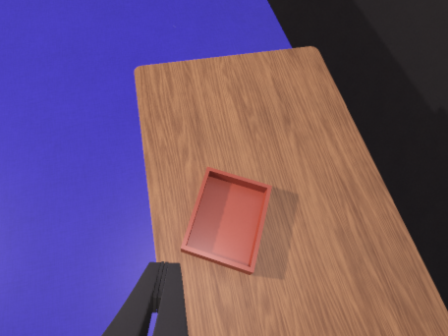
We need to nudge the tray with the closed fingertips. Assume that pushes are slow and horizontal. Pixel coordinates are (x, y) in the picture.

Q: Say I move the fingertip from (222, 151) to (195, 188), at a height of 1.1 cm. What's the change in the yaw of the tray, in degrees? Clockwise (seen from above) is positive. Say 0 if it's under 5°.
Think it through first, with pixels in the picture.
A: In the picture, it goes mostly down.
The center of mass is at (227, 218).
The push's line passes left of the center of mass.
Pushing down, left of the center of mass, turns it counterclockwise.
Answer: -27
